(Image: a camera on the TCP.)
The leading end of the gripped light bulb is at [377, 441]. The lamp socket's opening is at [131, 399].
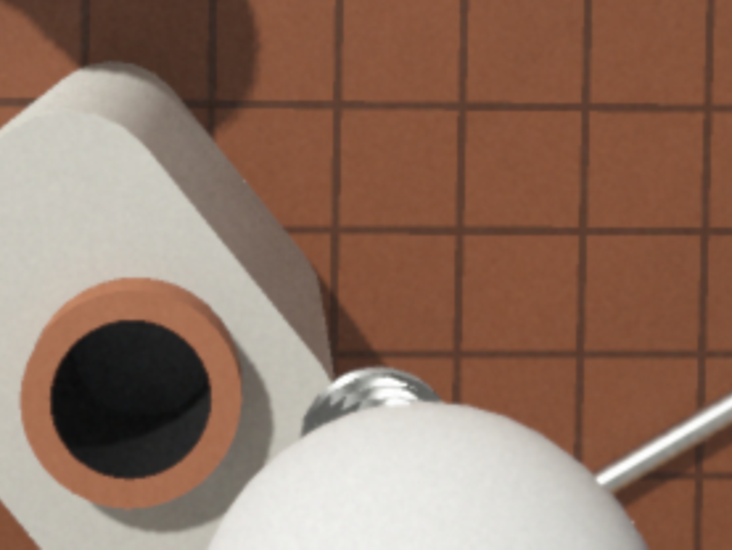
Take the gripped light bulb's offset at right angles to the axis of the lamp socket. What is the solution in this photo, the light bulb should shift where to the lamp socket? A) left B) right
A

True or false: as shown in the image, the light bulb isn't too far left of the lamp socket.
True

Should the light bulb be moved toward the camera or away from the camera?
toward the camera

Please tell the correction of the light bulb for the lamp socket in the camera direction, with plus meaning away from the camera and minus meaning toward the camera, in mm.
-1.9 mm

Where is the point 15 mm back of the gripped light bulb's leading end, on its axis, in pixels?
[393, 511]

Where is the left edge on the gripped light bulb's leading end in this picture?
[305, 441]

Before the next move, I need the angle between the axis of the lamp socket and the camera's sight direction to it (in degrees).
23 deg

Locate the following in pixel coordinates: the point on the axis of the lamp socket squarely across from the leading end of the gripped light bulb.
[124, 426]

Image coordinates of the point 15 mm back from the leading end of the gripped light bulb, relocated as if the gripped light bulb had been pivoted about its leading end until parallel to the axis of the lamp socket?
[393, 511]

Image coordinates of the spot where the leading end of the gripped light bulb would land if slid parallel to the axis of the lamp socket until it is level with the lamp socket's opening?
[371, 413]
